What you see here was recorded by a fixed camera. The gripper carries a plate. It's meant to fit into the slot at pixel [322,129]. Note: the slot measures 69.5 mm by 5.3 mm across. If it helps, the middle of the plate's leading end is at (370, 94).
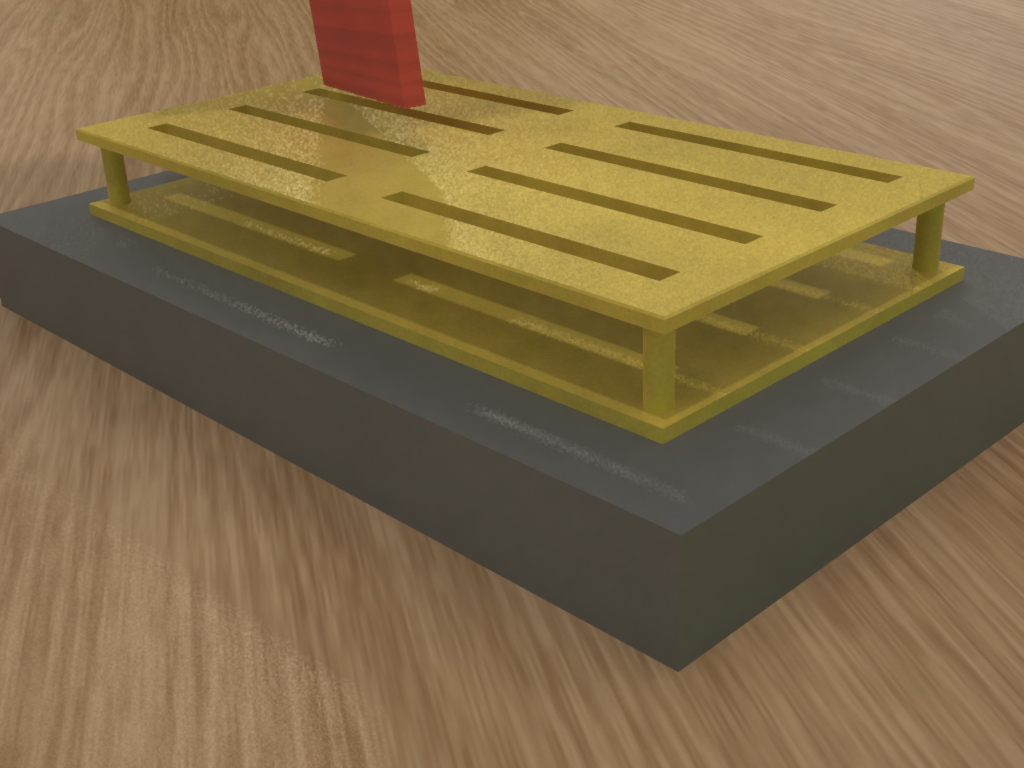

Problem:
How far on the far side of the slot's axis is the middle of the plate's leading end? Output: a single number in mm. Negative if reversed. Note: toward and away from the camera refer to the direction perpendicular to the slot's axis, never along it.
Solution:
2
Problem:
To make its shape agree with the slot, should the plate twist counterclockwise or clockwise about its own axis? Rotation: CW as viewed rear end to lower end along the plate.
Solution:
counterclockwise
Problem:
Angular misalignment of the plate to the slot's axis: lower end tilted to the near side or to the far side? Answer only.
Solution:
near side
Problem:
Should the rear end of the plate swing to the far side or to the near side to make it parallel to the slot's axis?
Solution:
near side
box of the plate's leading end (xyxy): [323, 82, 426, 108]
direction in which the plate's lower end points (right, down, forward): [0.13, 0.93, 0.34]
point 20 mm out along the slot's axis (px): (313, 41)
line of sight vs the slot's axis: 76°
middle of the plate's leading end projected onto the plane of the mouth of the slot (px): (372, 123)
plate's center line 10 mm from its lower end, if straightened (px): (366, 50)
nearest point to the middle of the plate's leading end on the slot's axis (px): (319, 99)
